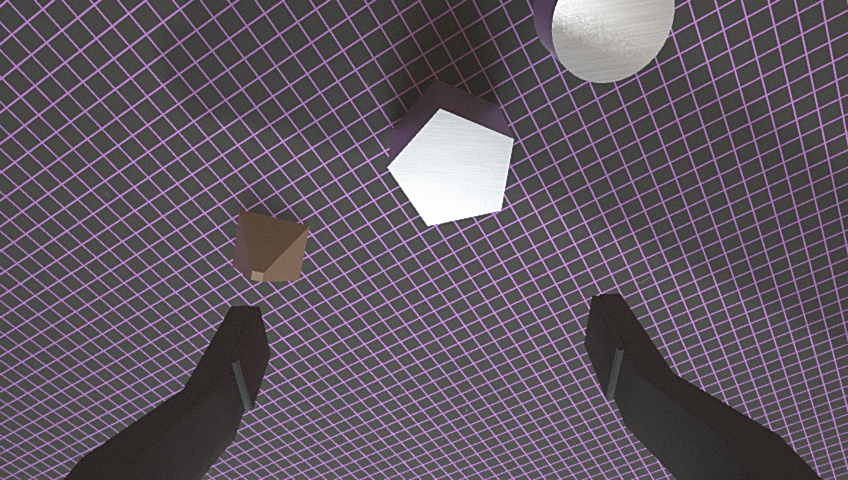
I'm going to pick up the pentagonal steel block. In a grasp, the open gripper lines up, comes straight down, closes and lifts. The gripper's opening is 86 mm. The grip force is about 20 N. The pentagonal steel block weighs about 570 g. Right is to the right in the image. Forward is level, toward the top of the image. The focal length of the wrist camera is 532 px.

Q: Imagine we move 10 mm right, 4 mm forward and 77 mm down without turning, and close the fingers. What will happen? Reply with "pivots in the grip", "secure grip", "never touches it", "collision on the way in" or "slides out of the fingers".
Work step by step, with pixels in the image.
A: Open fingertips: (338, 189) and (560, 182)
Their height above the table: 52 mm
Way in: clear.
Between the pads: nothing. They close 9 mm short of it.
Answer: never touches it
